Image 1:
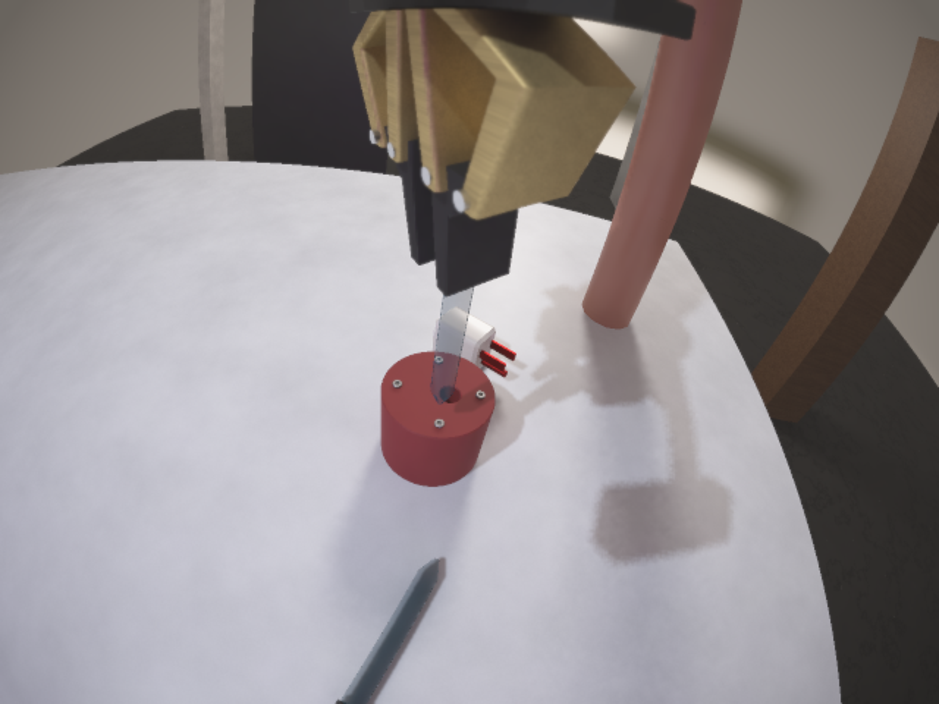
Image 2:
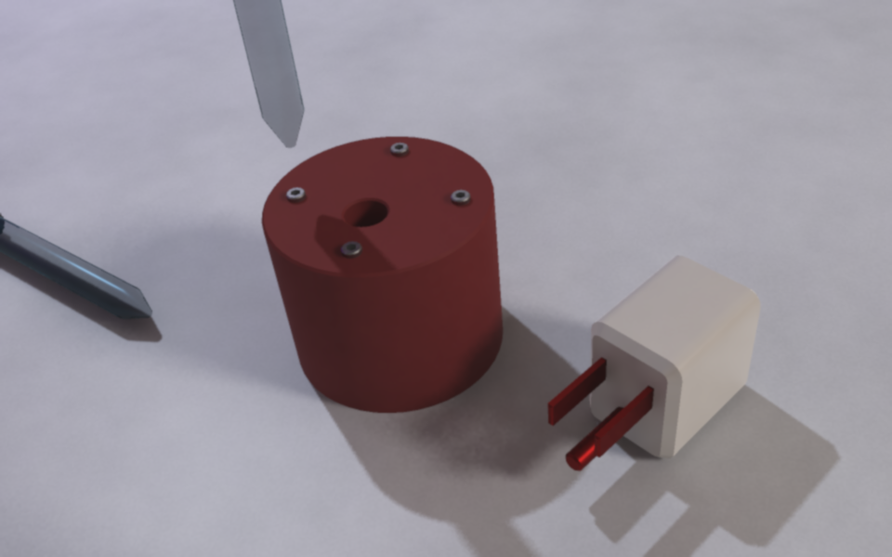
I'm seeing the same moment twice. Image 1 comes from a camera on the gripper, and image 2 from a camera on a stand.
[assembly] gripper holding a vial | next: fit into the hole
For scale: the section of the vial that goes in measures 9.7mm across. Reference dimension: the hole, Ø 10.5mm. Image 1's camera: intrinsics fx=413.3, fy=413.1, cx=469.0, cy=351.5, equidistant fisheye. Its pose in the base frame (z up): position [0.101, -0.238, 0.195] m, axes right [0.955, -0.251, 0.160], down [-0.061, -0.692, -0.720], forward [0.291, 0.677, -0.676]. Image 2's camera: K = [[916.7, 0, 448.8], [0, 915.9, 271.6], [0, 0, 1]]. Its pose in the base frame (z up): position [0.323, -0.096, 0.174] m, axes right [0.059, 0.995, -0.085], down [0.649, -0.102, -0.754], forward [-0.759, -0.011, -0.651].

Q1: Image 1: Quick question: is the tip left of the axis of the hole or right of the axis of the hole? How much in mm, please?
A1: Left, 3.8 mm
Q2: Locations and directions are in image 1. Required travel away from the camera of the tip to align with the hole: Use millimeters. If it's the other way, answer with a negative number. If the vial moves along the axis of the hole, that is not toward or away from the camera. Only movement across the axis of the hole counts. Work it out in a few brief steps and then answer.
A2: Image 1: tip at [440, 402], hole at [450, 394]
Image 2: tip at [290, 145], hole at [365, 212]
Let g be the gap along the axis, d the offset away from image 1's camera, and s the offset to the right in image 1
s ≈ -3.8 mm
In image 1 it looks -4.3 mm out along the axis: 0.66 g + 0.75 d + 0.01 s = -4.3
In image 2 it looks 18.3 mm out along the axis: 0.81 g - 0.27 d - 0.53 s = 18.3
Solving: g = 14.1 mm, d = -18.1 mm
=> 18.1
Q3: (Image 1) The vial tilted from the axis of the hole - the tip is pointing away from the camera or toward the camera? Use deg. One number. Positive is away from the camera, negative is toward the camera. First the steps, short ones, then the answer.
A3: If it were straight, the vial would be seen about 40° from end-on
It's seen about 40° from end-on
Its rear end leans 40 - 40 = 0°
=> 0
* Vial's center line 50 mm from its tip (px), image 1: [455, 309]
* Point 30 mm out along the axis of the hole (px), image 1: [458, 348]
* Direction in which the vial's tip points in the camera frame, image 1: [-0.15, 0.72, 0.68]
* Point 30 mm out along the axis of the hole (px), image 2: [345, 100]
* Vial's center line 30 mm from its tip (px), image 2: [263, 25]
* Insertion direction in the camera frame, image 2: [0.08, 0.75, 0.65]
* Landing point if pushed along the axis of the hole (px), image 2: [302, 194]
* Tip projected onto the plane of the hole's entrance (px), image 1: [436, 422]
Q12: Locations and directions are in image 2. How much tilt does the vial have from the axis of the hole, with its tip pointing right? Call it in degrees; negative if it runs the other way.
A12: 0
